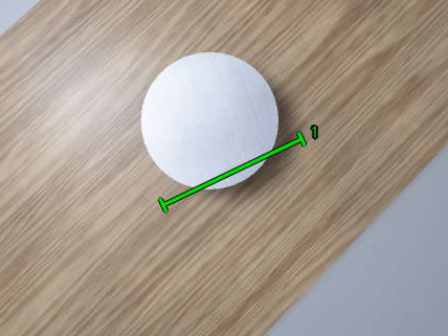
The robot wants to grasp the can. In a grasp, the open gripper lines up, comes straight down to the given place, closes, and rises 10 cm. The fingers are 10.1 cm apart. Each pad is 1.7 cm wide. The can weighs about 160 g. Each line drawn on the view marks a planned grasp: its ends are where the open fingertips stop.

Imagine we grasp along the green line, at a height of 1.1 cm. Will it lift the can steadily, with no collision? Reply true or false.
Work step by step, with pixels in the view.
Open fingertips: [163, 205] and [301, 138]
Way in: clear.
The fingers overlap it by 2.4 cm from their tips.
They meet a corner or a slope.
That's too steep for friction to hold.
Answer: false
